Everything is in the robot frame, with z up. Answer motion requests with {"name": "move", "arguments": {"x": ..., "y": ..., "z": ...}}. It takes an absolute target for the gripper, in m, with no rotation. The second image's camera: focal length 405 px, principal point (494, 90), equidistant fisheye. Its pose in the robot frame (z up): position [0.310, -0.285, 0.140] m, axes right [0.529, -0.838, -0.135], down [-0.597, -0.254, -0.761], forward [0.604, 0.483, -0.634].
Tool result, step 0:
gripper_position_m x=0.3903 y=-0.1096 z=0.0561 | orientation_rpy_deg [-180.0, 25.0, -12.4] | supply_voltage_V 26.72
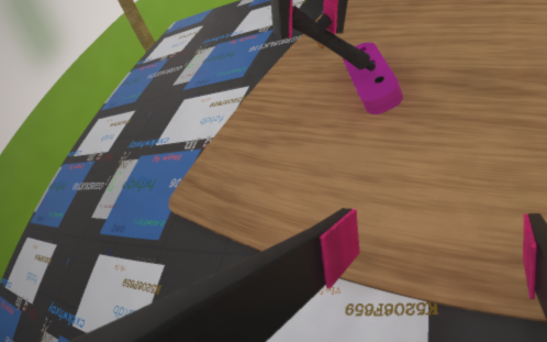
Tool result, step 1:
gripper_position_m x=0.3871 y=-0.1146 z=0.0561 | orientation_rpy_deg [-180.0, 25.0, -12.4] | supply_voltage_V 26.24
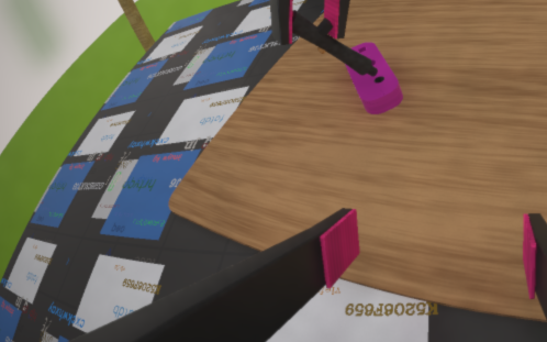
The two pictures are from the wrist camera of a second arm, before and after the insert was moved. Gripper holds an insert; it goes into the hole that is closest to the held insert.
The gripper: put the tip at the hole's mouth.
{"name": "move", "arguments": {"x": 0.3886, "y": -0.1142, "z": 0.0498}}

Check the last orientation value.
[-180.0, 25.0, -12.4]
